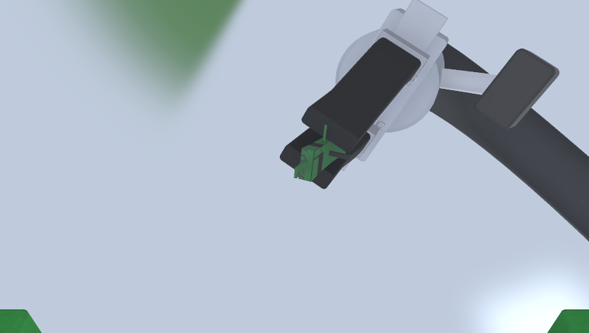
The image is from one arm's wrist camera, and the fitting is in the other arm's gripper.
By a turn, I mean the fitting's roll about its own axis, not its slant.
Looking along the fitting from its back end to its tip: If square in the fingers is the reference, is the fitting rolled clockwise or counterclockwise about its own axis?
Clockwise
